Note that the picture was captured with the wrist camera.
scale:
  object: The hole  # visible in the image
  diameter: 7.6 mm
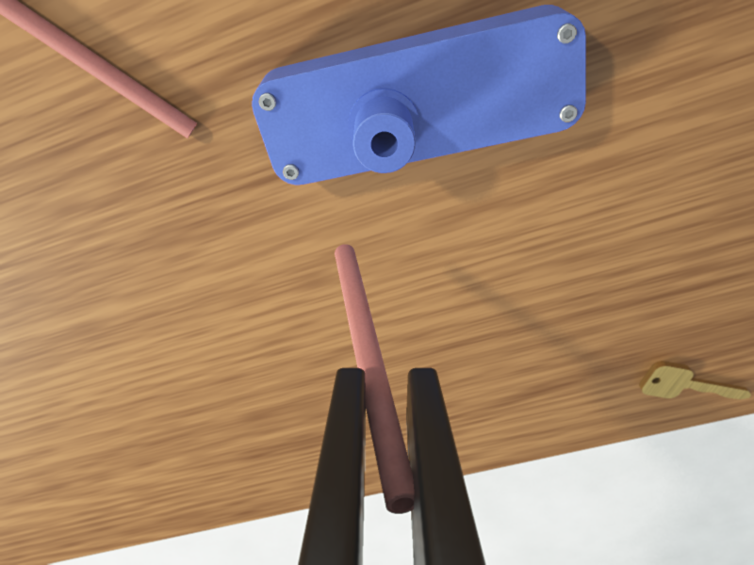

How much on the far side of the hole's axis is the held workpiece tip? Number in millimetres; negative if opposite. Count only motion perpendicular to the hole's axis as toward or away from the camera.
31.1

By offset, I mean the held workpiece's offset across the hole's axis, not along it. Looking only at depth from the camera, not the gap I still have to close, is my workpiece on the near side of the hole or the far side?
It's on the far side.

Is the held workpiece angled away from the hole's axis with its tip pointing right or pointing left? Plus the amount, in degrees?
10 degrees left

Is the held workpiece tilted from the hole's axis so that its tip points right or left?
Left
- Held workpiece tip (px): (344, 252)
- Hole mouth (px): (384, 144)
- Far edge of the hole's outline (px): (383, 157)
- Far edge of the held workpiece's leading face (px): (344, 261)
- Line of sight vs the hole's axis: 21 degrees
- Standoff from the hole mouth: 8.5 mm
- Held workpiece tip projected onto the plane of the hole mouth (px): (346, 238)
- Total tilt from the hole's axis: 10 degrees
